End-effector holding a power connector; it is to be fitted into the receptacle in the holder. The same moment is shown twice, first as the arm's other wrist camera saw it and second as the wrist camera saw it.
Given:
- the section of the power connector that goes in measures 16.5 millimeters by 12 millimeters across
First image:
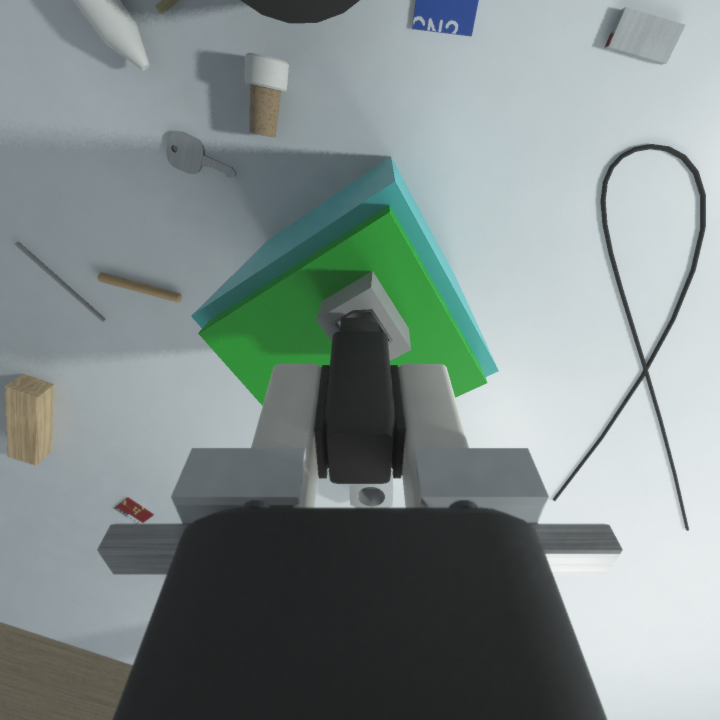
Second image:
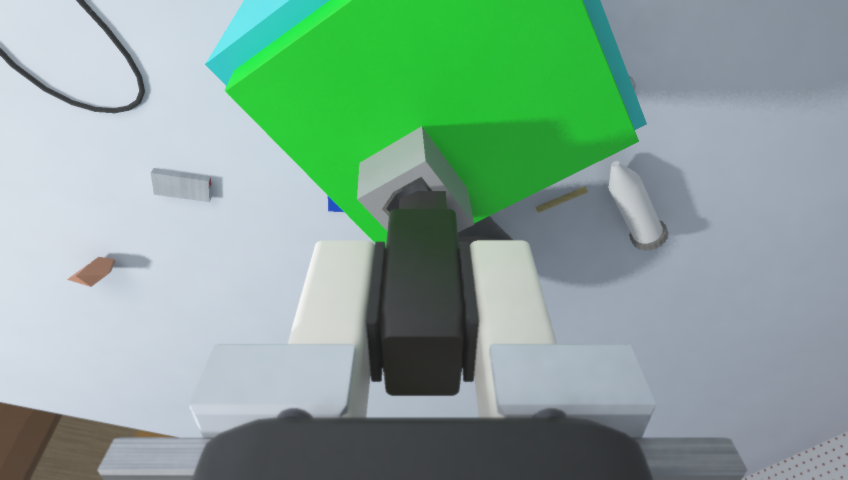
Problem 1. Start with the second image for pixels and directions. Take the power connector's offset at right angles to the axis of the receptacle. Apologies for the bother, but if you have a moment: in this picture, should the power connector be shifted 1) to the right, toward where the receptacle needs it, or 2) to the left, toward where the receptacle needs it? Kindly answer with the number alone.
2
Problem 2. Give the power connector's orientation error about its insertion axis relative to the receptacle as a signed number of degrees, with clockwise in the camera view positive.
33°
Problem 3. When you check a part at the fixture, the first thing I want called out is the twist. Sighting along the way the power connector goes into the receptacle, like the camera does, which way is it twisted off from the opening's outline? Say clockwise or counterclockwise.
clockwise
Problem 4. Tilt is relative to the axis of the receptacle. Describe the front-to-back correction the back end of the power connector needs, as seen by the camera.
Leaning away from the camera
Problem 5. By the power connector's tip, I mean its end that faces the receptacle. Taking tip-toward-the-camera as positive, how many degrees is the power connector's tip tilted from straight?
-7 degrees
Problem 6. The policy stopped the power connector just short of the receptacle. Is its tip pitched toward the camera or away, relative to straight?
Its tip is pitched away from the camera.
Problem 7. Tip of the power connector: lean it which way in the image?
Left
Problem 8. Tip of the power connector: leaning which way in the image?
Right
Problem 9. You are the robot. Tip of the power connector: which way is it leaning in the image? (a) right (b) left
a
